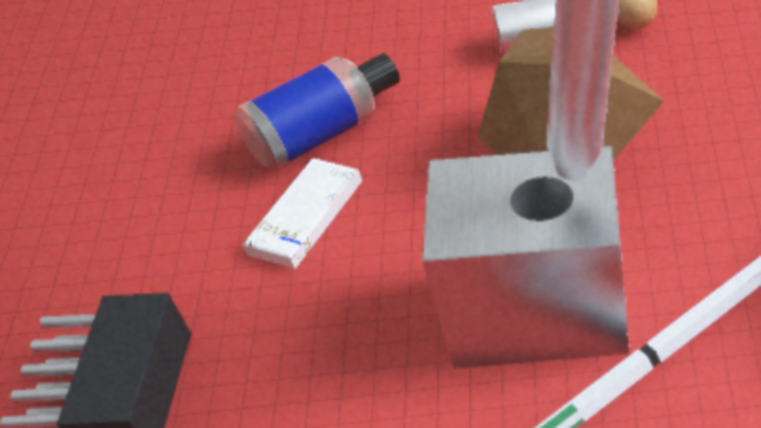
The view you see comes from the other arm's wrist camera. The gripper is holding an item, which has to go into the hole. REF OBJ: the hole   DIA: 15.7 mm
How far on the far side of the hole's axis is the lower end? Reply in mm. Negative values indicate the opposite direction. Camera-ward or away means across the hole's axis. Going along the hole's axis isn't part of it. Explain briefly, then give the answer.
Lower end at [572, 169], hole at [541, 198]
Gap along the axis ≈ 8.0 mm
Pushed straight in, it lands at [575, 193]
Its miss has a component of 0.5 px further from the camera
Scale that way ≈ 2.82 px/mm
Offset = 0.5 / 2.82 = 0.2 mm
Answer: 0.2
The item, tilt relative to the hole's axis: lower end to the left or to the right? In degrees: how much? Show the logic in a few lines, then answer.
Lower end at [572, 169]
30 mm back along its center line: [581, 68]
If it were straight, that would be at [559, 68]
The difference has a component of 21.7 px to the right
At about 4.52 px/mm, that's 21.7 / 4.52 = 4.8 mm
Its top leans asin(4.8 / 30) = 9° that way, so its lower end points to the left
Answer: left, 9°
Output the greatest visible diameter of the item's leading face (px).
34 px
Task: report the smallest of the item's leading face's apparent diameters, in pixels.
23 px
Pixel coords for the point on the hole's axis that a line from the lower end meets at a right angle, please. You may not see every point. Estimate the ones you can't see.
[538, 174]
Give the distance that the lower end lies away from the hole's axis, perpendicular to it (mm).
8.4 mm
